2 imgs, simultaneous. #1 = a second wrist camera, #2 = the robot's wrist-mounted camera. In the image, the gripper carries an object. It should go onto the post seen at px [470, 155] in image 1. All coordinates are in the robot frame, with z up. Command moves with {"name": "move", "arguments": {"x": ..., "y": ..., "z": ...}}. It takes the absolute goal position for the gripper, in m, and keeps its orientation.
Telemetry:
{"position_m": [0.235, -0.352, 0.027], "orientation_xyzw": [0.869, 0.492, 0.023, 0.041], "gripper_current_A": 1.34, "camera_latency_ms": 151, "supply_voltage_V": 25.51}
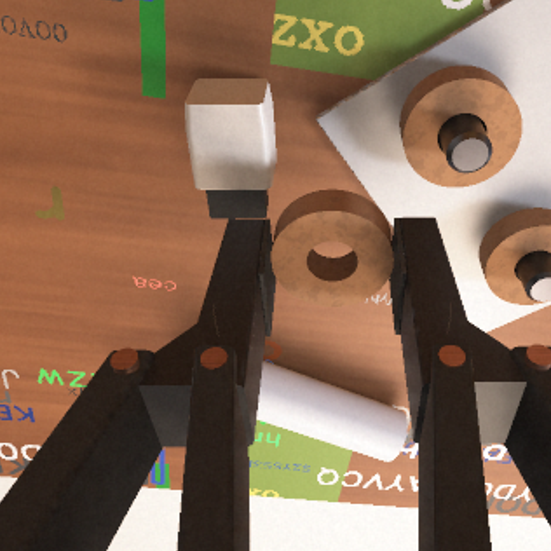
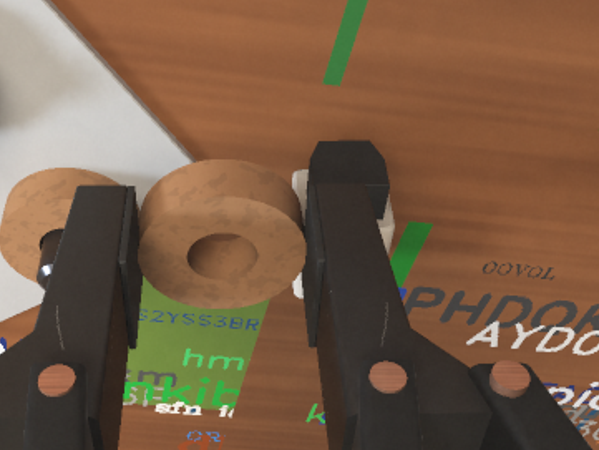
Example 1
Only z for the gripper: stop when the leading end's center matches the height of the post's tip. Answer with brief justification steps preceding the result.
Now at [0.235, -0.352, 0.027]
Move by [0.000, 0.000, -0.002]
x: 0.235 + 0.000 = 0.235
y: -0.352 + 0.000 = -0.352
z: 0.027 - 0.002 = 0.025
Answer: {"name": "move", "arguments": {"x": 0.235, "y": -0.352, "z": 0.025}}
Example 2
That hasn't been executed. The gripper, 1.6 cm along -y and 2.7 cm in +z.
{"name": "move", "arguments": {"x": 0.235, "y": -0.368, "z": 0.054}}
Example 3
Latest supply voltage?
25.51 V
